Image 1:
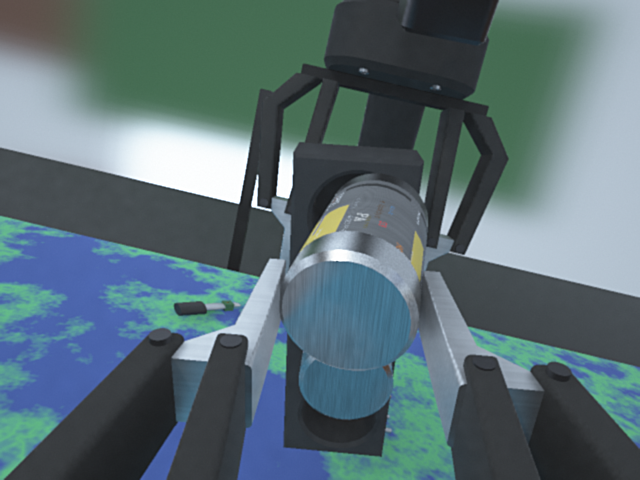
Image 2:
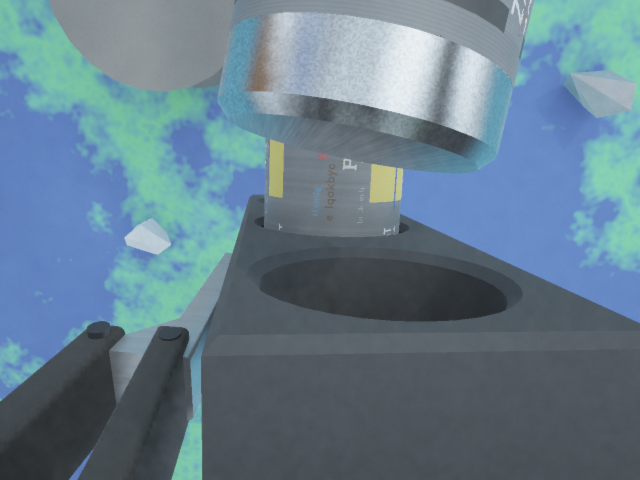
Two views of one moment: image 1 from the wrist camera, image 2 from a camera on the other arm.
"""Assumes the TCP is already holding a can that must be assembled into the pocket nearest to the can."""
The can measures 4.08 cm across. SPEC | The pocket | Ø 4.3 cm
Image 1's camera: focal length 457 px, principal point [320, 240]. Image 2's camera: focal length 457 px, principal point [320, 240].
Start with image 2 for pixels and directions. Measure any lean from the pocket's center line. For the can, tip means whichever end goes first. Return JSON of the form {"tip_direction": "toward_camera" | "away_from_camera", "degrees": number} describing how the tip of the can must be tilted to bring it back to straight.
{"tip_direction": "away_from_camera", "degrees": 7}
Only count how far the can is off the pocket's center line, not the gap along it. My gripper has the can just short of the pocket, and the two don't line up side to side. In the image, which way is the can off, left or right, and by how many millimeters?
Left, 6 mm
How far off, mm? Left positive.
6 mm
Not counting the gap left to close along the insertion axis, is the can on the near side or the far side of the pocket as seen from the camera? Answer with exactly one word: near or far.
near
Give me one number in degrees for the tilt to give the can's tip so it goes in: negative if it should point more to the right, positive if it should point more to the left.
-9°
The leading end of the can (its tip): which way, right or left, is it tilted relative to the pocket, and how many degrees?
Left, 9°
